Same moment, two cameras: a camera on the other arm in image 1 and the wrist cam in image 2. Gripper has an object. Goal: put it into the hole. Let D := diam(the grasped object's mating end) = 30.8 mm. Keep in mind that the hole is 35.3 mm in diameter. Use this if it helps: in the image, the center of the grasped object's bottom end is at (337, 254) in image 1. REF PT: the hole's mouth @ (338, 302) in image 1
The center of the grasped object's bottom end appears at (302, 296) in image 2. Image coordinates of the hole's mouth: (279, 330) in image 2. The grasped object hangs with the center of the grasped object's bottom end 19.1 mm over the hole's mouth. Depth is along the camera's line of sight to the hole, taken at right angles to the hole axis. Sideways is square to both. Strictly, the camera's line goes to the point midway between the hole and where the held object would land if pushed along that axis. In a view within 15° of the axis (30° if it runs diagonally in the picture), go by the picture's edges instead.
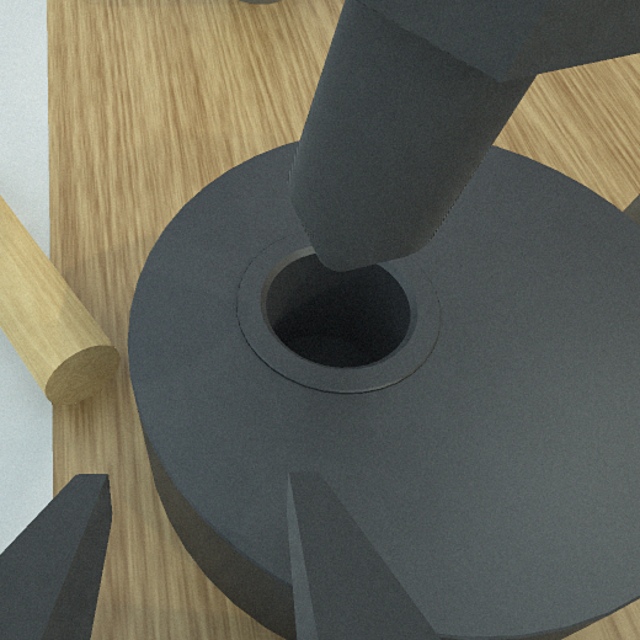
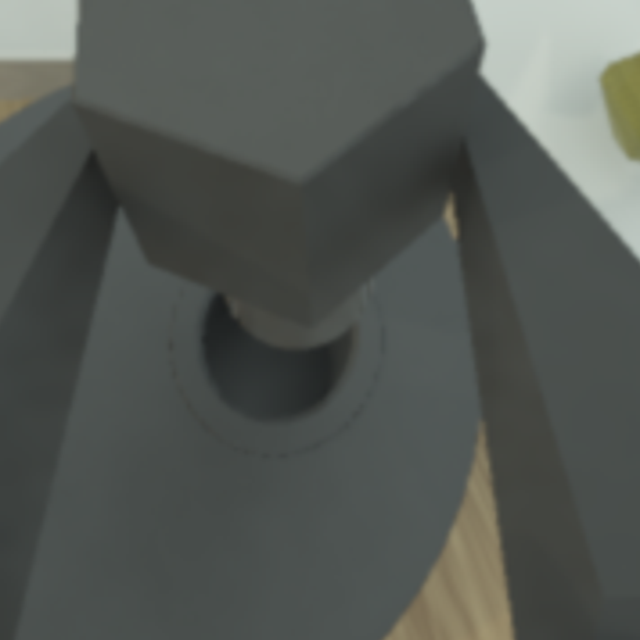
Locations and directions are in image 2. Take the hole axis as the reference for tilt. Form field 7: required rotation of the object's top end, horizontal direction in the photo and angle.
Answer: Right, 9°
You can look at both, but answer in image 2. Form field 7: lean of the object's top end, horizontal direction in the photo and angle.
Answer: Left, 9°
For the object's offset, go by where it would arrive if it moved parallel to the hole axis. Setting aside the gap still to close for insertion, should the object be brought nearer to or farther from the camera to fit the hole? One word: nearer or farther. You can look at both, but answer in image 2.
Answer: nearer
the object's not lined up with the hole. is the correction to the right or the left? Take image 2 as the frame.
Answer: to the left
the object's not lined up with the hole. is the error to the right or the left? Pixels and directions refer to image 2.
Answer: to the right
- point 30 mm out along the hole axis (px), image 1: (358, 213)
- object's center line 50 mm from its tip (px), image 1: (429, 58)
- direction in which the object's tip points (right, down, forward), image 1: [-0.19, 0.50, 0.84]
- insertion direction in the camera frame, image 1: [-0.03, 0.56, 0.83]
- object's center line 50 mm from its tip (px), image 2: (293, 201)
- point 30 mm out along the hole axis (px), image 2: (296, 290)
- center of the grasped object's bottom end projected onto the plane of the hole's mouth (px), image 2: (290, 321)
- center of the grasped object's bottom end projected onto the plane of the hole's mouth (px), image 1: (326, 307)
